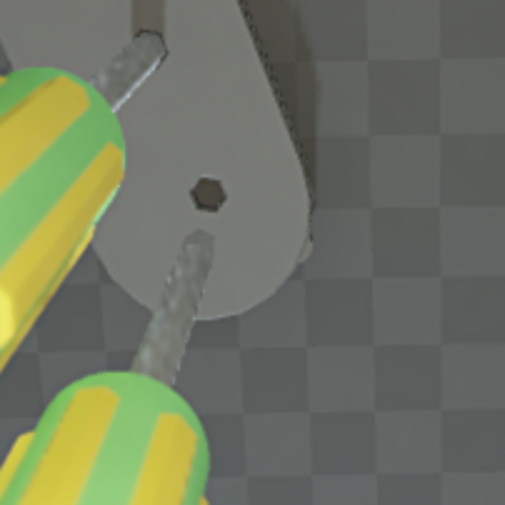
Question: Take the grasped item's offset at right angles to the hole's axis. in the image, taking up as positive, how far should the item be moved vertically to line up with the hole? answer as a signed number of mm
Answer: +2.1 mm
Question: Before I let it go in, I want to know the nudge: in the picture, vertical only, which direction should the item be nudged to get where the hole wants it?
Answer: Up
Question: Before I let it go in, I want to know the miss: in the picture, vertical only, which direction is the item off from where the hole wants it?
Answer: Down
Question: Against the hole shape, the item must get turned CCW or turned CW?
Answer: CCW
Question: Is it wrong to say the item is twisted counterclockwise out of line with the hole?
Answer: Yes
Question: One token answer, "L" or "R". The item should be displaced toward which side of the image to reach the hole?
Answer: L
